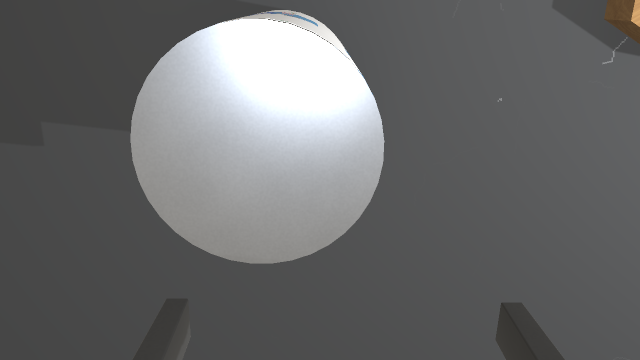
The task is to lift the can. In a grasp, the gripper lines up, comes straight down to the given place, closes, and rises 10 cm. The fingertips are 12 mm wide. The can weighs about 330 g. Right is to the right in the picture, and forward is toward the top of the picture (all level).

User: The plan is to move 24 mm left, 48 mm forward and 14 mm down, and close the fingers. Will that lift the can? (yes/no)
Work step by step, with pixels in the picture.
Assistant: Open fingertips: [96, 133] and [411, 139]
Their height above the table: 118 mm
Way in: clear.
The fingers overlap it by 4 mm from their tips.
Width at the pads: 65 mm
Once gripped, the pads press on it head-on.
Weight: about 330 g
Center of mass: [274, 106], 3 mm horizontally from the middle of where it's gripped
The pads can hold that.
Answer: yes

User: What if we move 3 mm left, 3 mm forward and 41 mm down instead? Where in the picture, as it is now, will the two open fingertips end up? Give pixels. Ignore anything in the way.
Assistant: [207, 241] and [452, 244]

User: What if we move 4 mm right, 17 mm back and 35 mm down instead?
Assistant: [229, 301] and [471, 304]

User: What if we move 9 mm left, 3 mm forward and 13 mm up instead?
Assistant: [139, 338] and [481, 342]
